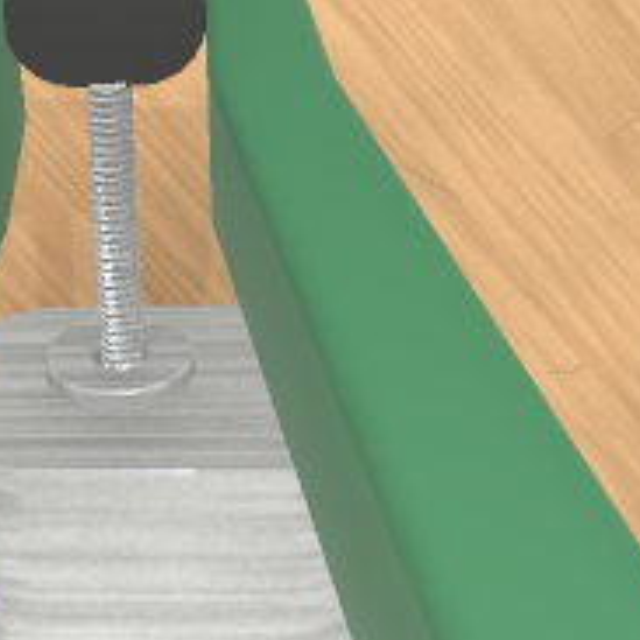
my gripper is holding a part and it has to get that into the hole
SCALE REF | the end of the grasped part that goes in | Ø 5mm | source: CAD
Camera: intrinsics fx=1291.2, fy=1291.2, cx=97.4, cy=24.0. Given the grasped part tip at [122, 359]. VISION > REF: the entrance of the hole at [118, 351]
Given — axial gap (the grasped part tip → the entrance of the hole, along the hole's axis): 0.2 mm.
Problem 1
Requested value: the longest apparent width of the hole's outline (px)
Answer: 54
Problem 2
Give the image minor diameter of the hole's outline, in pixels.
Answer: 28
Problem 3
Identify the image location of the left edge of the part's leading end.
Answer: [100, 360]
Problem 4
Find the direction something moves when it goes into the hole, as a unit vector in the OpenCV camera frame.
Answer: [0.05, 0.96, 0.28]
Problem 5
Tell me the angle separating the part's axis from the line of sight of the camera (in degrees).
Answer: 58
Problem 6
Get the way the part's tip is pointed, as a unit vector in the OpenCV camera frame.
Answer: [0.05, 0.95, 0.29]
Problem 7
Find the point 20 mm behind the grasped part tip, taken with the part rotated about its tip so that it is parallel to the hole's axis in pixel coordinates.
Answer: [113, 192]
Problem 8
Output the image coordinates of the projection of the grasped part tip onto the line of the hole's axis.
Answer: [118, 349]
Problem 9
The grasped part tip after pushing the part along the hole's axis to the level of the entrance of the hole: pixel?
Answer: [122, 361]
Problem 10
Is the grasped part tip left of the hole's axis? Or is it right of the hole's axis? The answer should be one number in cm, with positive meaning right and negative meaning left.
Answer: 0.04
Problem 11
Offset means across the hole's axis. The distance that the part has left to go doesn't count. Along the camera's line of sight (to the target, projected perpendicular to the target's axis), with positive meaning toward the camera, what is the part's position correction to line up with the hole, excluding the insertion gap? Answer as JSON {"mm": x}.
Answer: {"mm": -2.2}
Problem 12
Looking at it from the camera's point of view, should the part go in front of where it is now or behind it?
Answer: behind
